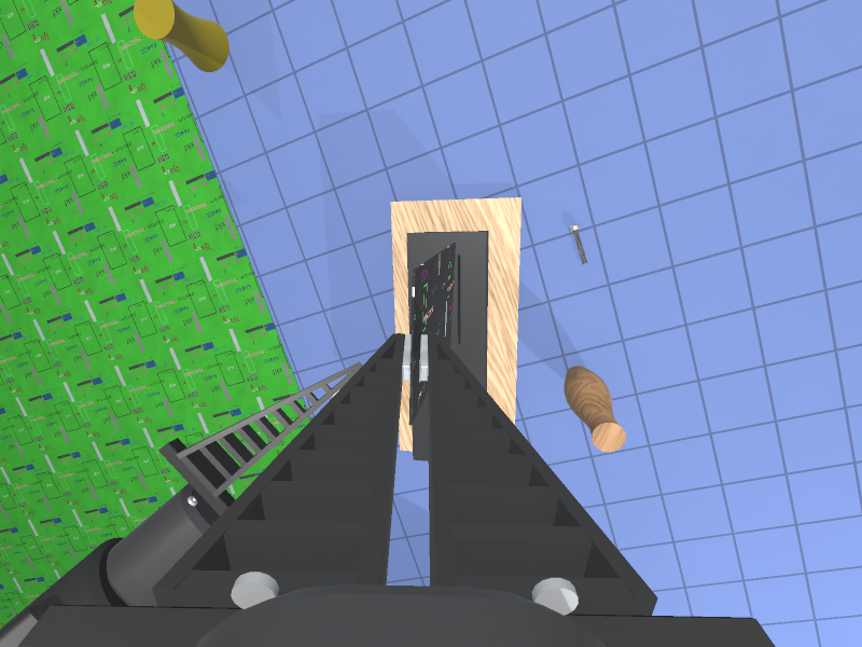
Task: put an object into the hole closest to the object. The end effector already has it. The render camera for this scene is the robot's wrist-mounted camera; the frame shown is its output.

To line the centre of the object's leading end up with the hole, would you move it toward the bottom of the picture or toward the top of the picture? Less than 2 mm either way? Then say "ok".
down

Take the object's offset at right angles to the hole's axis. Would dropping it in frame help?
Yes

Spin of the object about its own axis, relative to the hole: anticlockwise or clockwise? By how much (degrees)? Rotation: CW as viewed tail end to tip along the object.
4° clockwise

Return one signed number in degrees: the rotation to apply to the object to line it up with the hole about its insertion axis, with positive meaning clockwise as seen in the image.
-4

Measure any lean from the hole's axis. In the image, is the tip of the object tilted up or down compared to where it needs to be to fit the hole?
up

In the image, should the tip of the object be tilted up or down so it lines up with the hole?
down

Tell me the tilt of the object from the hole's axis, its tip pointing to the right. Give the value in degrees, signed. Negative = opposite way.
3

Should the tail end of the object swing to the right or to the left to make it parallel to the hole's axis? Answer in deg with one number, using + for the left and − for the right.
-3
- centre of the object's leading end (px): (452, 295)
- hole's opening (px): (459, 300)
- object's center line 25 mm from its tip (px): (443, 307)
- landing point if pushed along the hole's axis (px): (459, 285)
